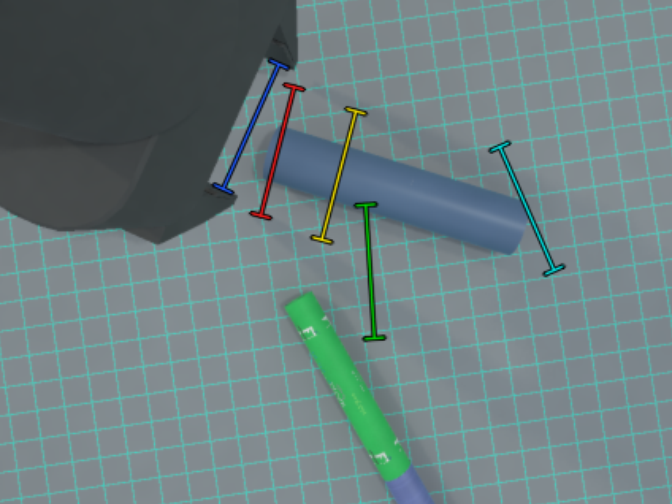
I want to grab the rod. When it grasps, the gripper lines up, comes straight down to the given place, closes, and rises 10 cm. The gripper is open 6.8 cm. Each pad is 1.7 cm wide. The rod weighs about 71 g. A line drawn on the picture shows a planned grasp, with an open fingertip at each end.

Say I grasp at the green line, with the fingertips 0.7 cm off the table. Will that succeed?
No.
